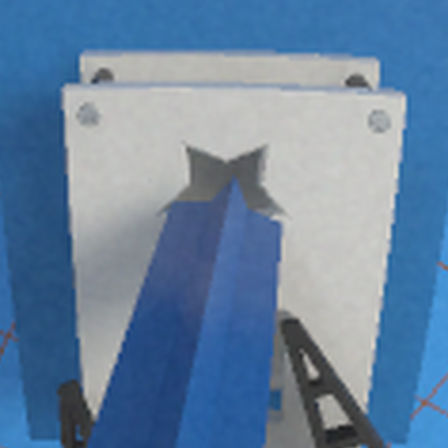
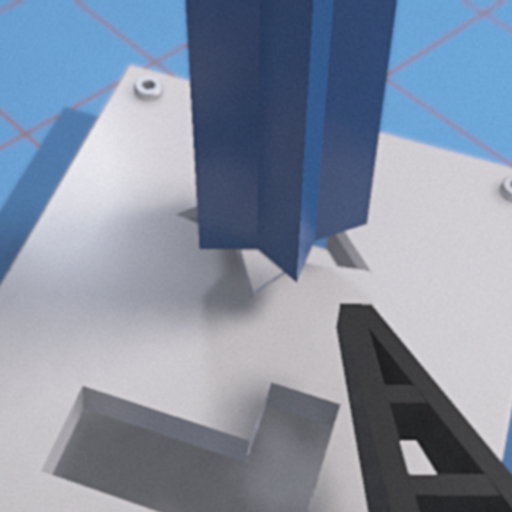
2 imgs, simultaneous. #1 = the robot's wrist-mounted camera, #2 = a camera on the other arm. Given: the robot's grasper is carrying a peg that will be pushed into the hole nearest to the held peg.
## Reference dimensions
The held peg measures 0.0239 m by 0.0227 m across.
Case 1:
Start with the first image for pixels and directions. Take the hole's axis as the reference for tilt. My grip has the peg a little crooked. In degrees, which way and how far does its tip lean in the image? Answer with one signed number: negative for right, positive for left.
-6°
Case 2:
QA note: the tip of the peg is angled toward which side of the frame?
Right
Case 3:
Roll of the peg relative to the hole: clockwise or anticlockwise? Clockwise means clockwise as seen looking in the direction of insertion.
anticlockwise
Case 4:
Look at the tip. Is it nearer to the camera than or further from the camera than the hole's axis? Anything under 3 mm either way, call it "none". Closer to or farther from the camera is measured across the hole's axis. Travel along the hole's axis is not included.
further
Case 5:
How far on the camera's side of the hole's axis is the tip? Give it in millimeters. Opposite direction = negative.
-5
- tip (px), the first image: [224, 228]
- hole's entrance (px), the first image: [223, 196]
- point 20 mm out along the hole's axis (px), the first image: [226, 234]
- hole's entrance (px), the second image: [280, 219]
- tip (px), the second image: [277, 217]
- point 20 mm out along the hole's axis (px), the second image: [301, 118]
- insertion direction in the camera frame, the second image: [-0.04, 0.57, 0.82]
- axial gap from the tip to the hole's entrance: 6 mm
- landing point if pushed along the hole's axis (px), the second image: [272, 243]
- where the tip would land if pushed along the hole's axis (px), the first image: [223, 217]
